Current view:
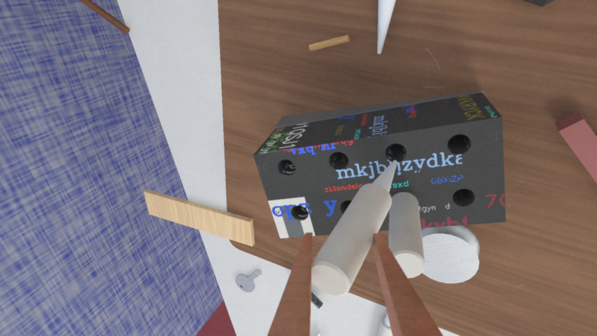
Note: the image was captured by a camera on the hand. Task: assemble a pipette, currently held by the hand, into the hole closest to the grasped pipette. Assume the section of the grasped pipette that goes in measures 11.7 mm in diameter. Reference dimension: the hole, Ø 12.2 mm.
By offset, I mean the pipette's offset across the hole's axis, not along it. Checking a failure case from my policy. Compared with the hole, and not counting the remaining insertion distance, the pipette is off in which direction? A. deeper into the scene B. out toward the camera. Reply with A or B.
A
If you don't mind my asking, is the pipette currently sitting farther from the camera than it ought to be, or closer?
farther
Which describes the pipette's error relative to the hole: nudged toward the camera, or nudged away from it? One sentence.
It's nudged away from the camera.
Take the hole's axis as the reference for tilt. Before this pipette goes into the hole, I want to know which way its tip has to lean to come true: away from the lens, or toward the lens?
Away from the lens
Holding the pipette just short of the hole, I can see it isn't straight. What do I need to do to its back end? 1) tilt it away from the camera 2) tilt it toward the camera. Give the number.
2
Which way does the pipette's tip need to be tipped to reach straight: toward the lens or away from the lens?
Away from the lens, by 4.3°.
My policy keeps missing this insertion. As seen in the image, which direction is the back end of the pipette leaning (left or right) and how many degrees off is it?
Left, 15.2 degrees
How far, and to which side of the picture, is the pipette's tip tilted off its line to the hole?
15.2° to the right
